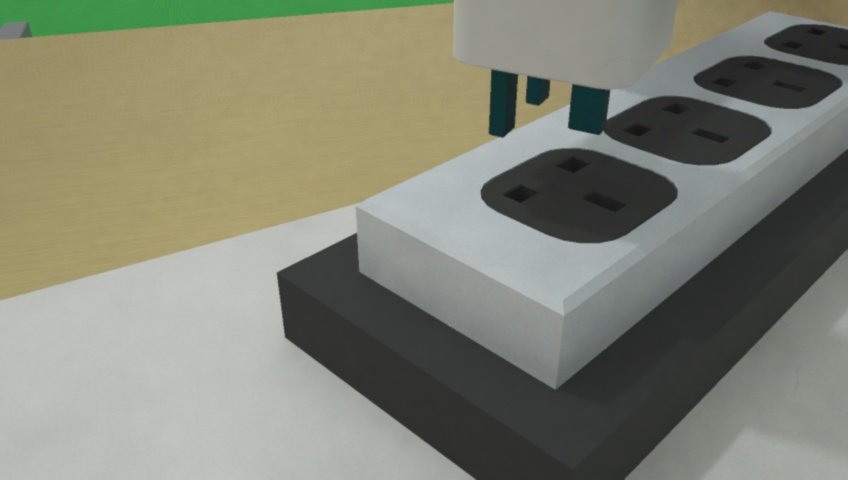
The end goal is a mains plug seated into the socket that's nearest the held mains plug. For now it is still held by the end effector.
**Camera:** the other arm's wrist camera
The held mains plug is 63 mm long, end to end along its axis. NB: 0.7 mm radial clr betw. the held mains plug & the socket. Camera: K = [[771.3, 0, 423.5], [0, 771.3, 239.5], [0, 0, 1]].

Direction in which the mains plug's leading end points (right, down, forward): [0.00, 0.85, 0.53]
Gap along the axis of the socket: 16.4 mm
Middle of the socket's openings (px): (579, 190)
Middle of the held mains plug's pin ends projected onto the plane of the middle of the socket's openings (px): (550, 183)
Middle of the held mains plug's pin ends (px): (556, 123)
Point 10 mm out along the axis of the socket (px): (583, 154)

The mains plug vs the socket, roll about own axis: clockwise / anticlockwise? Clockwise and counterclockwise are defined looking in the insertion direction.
Anticlockwise

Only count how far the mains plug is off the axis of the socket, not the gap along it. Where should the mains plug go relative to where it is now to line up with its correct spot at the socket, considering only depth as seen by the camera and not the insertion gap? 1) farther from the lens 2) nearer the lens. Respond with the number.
2

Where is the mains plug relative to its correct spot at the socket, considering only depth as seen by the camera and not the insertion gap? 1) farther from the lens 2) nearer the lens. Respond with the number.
1

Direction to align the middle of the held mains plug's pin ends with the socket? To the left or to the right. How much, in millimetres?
Right, 7.1 mm

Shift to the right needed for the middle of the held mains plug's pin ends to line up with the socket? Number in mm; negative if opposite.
7.1
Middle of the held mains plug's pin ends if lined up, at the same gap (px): (586, 129)
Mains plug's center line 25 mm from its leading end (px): (566, 20)
